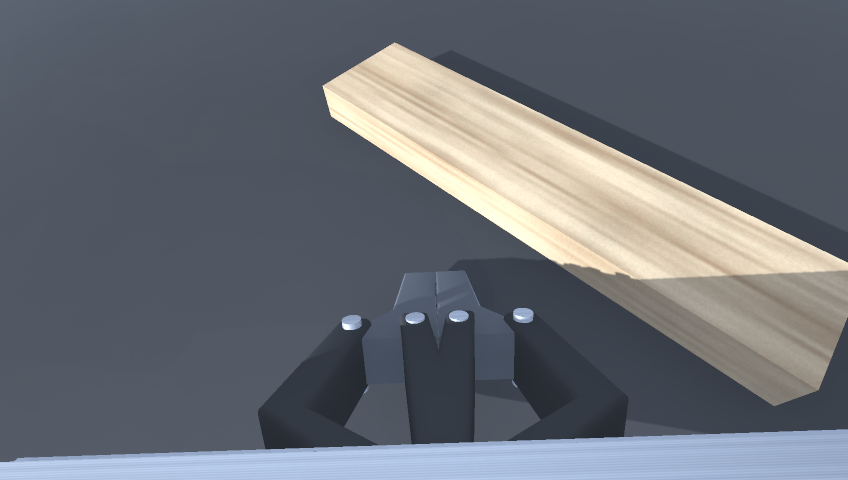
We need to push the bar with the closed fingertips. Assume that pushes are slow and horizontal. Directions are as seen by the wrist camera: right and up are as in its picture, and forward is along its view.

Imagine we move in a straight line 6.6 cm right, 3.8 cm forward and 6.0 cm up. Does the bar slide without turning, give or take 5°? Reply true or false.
false
